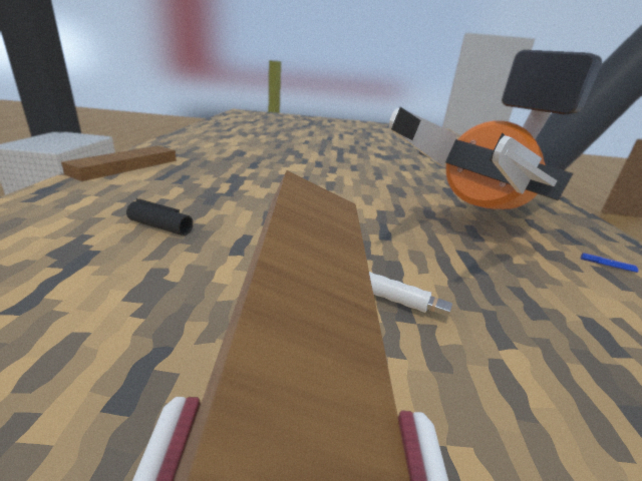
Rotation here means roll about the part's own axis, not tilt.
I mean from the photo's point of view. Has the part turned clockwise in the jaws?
yes
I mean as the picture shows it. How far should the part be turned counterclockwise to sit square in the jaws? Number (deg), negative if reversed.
23.3
